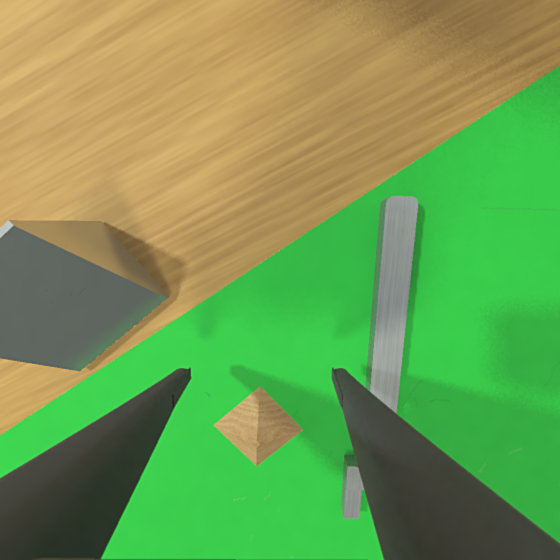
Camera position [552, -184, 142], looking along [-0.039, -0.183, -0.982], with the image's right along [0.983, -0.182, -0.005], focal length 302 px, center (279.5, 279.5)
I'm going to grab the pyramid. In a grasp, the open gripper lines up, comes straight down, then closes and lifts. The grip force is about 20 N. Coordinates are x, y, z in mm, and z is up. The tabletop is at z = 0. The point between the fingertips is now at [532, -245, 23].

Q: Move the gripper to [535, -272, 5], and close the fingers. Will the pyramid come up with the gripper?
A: No.

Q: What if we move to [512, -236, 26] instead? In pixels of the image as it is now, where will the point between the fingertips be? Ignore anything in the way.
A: [208, 366]
